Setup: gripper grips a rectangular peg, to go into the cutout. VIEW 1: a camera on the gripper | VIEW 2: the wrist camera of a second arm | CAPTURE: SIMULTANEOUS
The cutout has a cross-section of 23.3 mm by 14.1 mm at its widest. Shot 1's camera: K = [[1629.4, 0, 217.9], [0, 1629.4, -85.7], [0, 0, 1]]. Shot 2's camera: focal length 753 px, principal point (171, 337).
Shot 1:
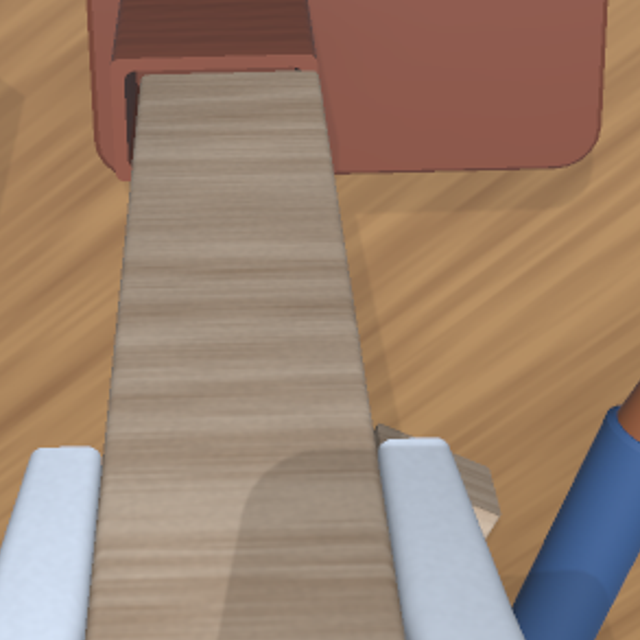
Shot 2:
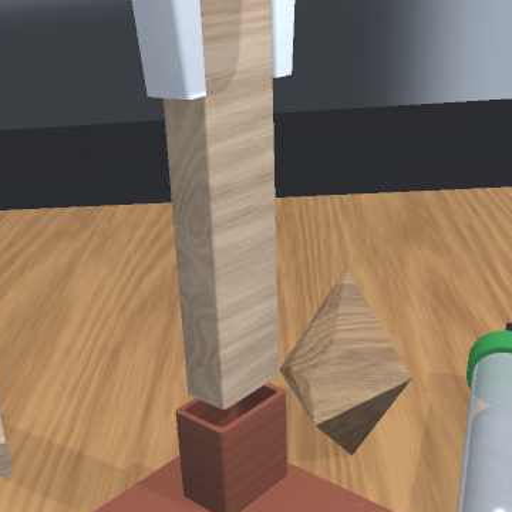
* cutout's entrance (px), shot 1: (215, 118)
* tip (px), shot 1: (230, 120)
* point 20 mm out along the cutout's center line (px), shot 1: (215, 191)
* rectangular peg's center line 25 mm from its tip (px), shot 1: (233, 218)
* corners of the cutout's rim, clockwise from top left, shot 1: (123, 71), (303, 66), (304, 164), (128, 169)
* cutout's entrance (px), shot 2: (231, 400)
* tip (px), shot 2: (233, 384)
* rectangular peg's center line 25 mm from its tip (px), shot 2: (229, 296)
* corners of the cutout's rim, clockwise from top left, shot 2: (182, 410), (239, 375), (278, 391), (221, 428)
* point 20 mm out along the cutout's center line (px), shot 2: (227, 334)
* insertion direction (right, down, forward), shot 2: [0.08, 0.89, 0.44]
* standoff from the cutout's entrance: 7.3 mm
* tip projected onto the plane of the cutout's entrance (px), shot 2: (235, 407)
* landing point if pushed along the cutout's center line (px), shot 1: (230, 96)
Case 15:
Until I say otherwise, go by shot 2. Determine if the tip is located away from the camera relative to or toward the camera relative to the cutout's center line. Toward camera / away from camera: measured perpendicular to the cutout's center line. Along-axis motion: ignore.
toward
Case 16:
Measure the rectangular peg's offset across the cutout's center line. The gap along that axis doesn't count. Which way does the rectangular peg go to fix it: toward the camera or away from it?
Away from the camera, 3.7 mm.
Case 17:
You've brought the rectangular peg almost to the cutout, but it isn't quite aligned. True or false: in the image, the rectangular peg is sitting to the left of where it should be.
False
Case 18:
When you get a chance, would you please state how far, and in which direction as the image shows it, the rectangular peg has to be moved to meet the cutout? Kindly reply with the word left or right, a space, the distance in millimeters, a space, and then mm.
left 0.9 mm
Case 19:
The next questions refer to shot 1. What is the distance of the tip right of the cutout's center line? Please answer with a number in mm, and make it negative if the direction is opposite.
2.0
